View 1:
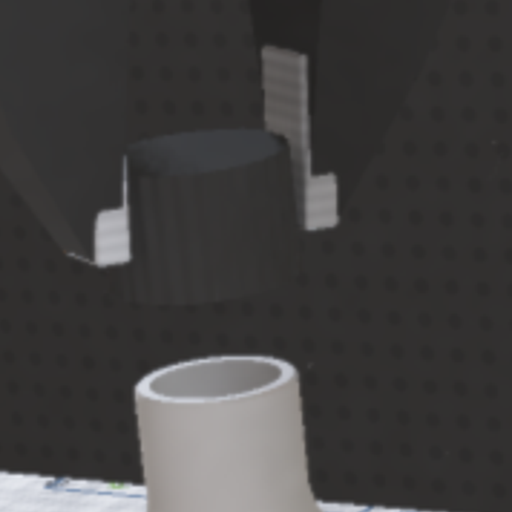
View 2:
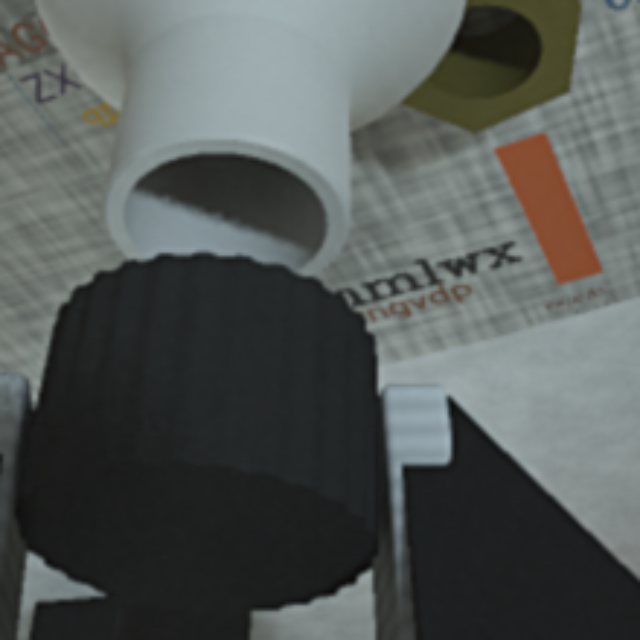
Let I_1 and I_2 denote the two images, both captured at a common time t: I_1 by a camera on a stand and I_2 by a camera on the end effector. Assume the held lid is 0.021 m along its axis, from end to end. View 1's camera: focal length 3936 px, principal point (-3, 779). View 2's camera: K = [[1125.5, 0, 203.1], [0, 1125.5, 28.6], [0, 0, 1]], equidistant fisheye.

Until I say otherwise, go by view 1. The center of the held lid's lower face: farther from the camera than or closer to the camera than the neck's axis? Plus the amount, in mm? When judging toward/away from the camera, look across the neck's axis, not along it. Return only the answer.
0.1 mm farther
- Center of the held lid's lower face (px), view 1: (205, 278)
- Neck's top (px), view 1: (215, 379)
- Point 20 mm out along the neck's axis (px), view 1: (202, 260)
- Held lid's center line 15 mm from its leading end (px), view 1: (195, 187)
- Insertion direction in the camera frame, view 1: [0.12, 0.92, 0.36]
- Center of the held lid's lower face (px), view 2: (214, 354)
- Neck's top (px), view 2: (225, 224)
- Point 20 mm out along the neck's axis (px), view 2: (209, 381)
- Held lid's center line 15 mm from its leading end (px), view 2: (200, 490)
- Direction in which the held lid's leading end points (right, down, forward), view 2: [0.09, -0.63, 0.77]
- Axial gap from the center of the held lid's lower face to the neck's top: 16.9 mm
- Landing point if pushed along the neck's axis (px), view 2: (226, 224)
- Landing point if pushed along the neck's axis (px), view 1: (216, 378)
